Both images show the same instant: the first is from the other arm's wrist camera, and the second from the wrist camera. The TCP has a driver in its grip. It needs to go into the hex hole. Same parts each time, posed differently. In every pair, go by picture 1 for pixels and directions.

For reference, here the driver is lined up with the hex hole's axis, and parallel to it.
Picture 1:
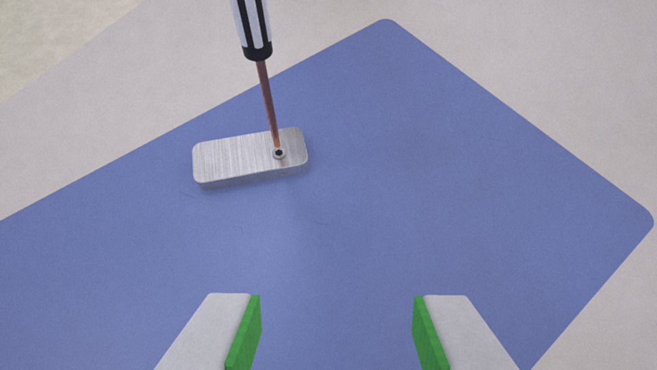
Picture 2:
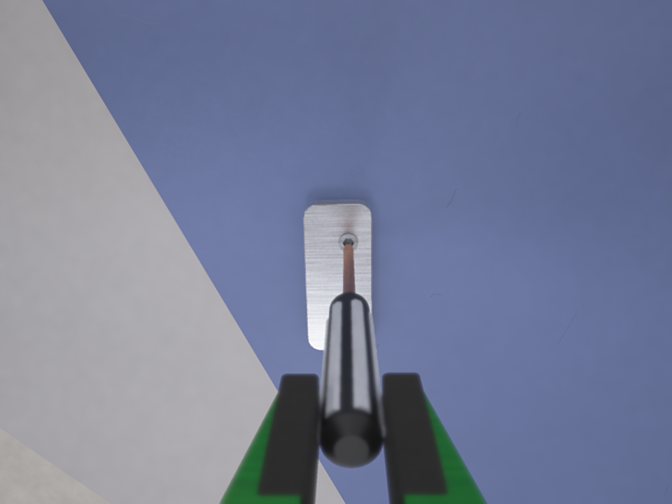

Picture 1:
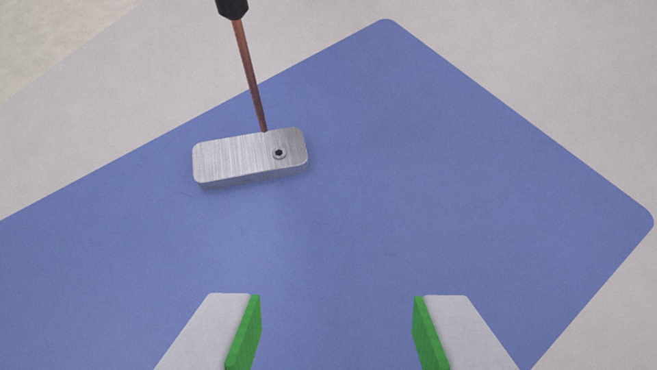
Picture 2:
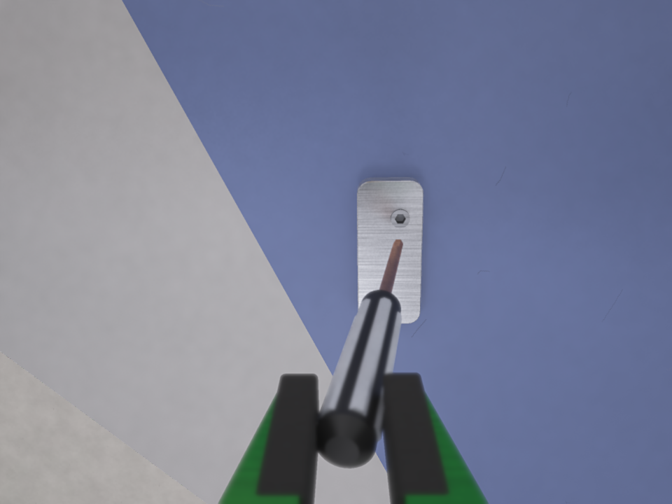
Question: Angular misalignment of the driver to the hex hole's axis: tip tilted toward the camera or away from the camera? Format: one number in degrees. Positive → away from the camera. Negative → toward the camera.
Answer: -8

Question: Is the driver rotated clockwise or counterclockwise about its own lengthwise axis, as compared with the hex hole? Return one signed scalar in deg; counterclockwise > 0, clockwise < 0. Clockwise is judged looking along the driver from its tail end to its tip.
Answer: 0

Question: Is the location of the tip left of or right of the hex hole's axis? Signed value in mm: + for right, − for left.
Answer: -5.5
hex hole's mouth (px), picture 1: [278, 152]
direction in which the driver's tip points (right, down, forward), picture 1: [0.03, 0.59, 0.81]
